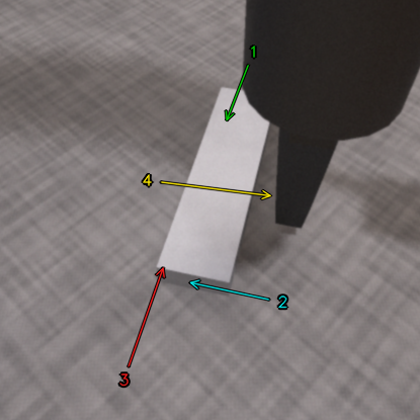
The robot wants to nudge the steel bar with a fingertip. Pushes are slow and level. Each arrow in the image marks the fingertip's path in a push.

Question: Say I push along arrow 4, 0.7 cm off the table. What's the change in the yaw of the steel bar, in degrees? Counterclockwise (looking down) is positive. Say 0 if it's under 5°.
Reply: 30
